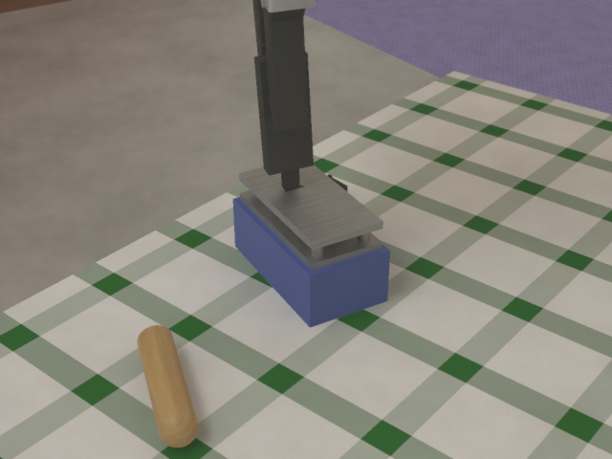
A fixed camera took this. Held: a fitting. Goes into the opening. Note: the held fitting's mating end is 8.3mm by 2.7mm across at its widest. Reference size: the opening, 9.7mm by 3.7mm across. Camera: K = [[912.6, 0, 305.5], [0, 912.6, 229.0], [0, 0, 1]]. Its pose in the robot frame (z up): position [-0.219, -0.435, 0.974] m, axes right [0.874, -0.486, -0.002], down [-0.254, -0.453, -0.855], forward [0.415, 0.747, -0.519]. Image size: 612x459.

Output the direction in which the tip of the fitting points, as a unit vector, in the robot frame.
[0.05, -0.01, -1.00]
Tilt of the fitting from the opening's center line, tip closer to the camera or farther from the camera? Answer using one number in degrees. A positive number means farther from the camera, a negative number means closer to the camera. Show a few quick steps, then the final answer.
If it were straight, the fitting would be seen about 61° from end-on
It's seen about 61° from end-on
Its top leans 61 - 61 = 0°
Answer: 0
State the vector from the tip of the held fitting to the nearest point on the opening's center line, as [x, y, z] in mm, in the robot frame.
[1.5, -0.1, 0.0]
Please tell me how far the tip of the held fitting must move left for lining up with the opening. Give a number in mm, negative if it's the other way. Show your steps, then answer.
Tip at [290, 187], opening at [293, 187]
Gap along the axis ≈ 0.3 mm
Pushed straight in, it lands at [290, 188]
Its miss has a component of 3.1 px left
Scale that way ≈ 2.32 px/mm
Offset = 3.1 / 2.32 = 1.3 mm
Answer: -1.3
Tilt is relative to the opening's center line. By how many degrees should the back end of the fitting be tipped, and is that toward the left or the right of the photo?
3°, toward the right.
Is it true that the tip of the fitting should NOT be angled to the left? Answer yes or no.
no
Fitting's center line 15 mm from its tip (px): [288, 156]
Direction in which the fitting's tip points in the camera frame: [0.05, 0.85, 0.53]
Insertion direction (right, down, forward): [0.00, 0.85, 0.52]
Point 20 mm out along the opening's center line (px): [292, 145]
